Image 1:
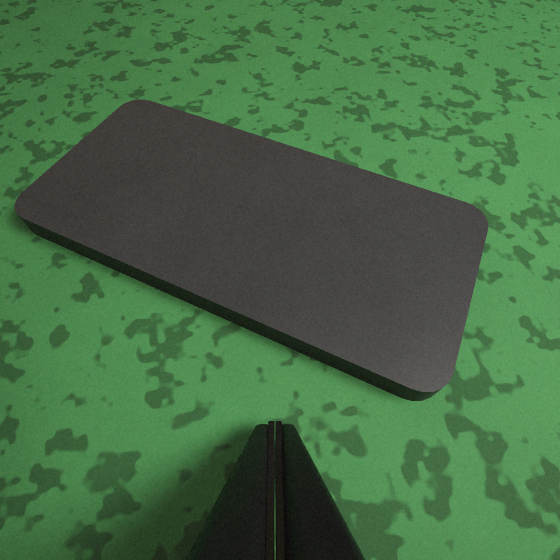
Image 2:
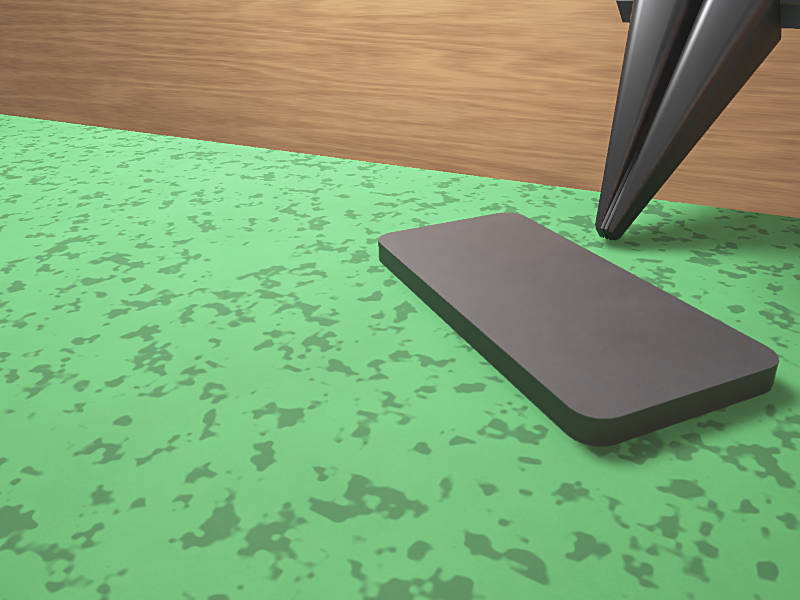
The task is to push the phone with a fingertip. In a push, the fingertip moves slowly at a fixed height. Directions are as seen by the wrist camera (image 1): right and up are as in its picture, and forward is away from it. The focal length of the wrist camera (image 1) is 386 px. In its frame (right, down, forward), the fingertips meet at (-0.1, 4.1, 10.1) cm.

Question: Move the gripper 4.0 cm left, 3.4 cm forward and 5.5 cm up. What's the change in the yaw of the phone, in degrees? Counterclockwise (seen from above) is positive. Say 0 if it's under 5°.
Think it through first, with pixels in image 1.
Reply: The push goes from (275, 437) to (162, 239).
In image 1, it goes mostly up.
The center of mass is at (250, 218).
The push's line passes left of the center of mass.
Pushing up, left of the center of mass, turns it clockwise.
Answer: -13
